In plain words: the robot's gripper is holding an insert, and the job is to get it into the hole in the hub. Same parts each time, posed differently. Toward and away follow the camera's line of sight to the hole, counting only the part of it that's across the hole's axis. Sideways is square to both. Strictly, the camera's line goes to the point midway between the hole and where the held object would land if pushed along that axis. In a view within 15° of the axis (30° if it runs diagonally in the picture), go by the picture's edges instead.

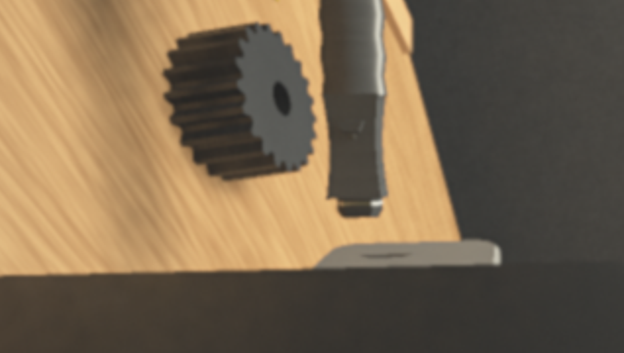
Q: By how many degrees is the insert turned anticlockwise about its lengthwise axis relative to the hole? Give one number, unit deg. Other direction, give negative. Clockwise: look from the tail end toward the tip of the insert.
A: +2
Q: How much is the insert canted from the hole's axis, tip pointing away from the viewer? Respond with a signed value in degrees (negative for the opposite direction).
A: -8
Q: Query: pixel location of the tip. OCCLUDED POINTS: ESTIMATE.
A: (359, 217)
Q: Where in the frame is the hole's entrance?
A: (386, 255)
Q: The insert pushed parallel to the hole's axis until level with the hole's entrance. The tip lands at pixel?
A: (361, 245)
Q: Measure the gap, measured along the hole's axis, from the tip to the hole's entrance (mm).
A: 7.5

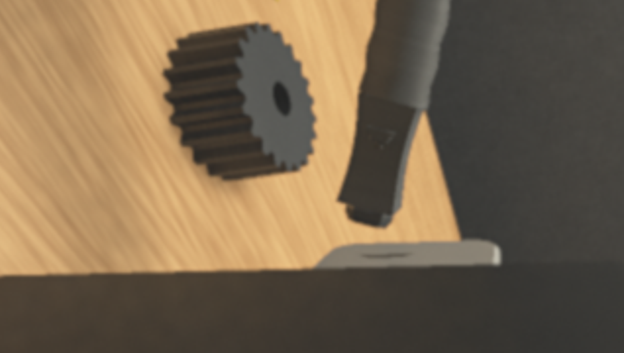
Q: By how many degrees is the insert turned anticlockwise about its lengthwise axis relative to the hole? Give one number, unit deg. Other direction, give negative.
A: -2
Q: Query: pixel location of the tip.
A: (365, 224)
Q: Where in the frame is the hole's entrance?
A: (386, 255)
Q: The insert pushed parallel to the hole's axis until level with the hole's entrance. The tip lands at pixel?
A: (368, 254)
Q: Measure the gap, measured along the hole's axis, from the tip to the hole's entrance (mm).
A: 7.7

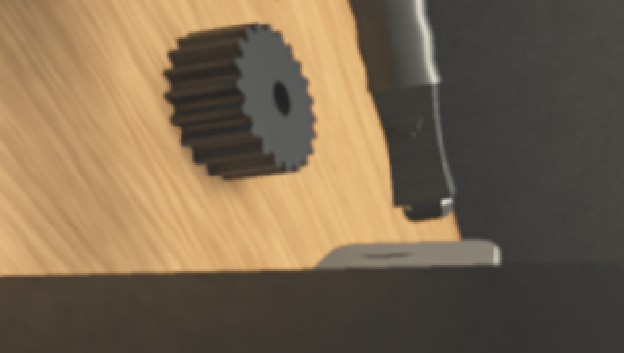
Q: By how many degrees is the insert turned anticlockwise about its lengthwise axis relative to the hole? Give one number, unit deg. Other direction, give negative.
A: +3
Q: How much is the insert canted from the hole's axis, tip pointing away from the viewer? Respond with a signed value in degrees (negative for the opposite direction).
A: 0
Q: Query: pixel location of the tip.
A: (429, 219)
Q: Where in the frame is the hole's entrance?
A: (386, 255)
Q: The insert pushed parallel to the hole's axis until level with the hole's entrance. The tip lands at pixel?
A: (431, 257)
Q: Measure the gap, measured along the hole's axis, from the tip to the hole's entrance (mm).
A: 9.4

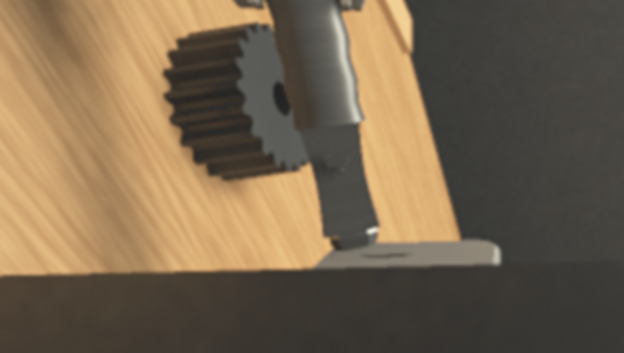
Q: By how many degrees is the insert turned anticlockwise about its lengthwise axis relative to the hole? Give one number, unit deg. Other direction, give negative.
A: +16
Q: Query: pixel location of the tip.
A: (356, 248)
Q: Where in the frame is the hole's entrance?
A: (386, 255)
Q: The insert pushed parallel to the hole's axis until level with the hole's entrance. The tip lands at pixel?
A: (356, 250)
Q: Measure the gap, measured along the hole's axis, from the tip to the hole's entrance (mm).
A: 0.7

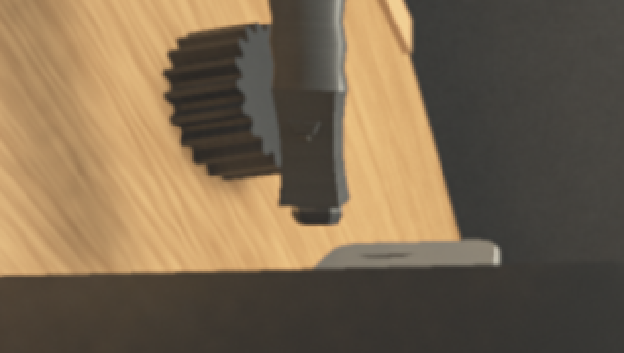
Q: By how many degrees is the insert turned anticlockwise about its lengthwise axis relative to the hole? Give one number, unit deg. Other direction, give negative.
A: +1
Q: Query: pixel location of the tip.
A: (316, 224)
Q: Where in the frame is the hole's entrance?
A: (386, 255)
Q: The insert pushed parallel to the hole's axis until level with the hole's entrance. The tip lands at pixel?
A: (320, 261)
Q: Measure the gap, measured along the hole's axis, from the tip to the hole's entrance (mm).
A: 9.1

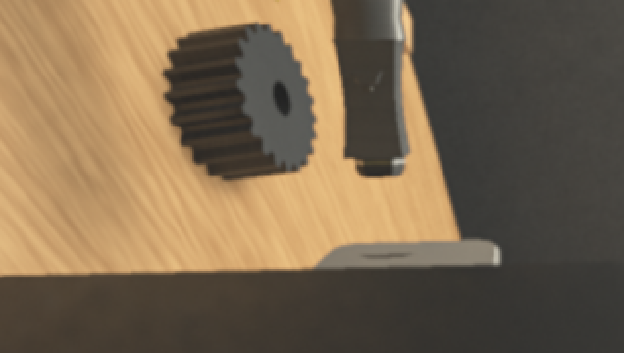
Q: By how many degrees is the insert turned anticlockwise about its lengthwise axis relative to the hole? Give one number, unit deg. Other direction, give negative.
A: 0
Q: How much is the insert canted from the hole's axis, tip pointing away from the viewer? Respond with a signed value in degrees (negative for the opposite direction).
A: 0
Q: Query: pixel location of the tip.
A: (380, 177)
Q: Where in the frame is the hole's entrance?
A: (386, 255)
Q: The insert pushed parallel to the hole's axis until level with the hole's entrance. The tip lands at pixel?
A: (386, 255)
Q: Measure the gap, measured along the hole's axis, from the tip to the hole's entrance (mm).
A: 19.4

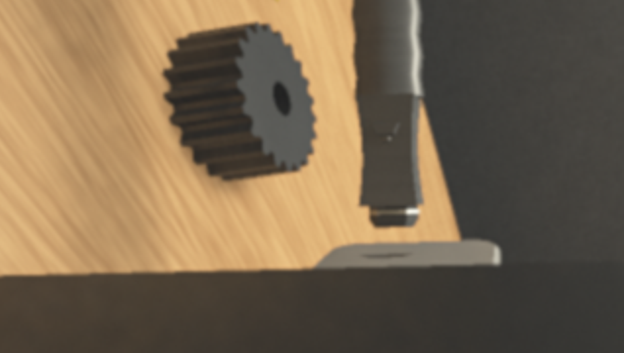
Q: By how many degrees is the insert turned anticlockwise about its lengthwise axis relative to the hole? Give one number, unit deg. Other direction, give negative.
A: 0
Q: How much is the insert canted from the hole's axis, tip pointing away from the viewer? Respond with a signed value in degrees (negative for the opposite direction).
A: -12
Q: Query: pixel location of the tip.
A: (393, 227)
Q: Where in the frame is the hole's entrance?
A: (386, 255)
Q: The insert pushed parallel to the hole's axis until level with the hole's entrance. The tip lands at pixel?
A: (395, 257)
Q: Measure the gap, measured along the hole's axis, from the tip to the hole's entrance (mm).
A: 7.5

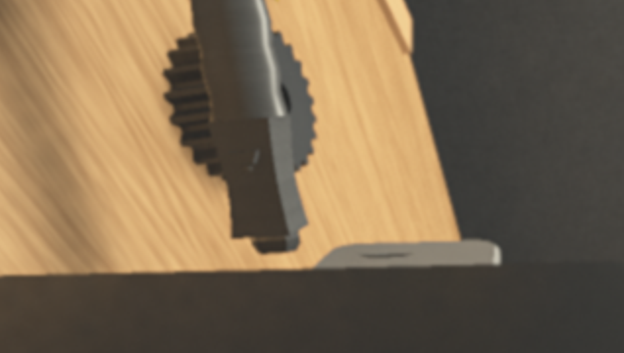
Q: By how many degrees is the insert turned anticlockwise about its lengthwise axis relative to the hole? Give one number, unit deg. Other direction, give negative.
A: -4
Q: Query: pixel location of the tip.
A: (275, 253)
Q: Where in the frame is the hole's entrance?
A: (386, 255)
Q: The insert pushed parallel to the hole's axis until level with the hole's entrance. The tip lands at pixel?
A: (277, 266)
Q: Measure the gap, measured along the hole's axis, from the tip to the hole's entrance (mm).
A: 3.3
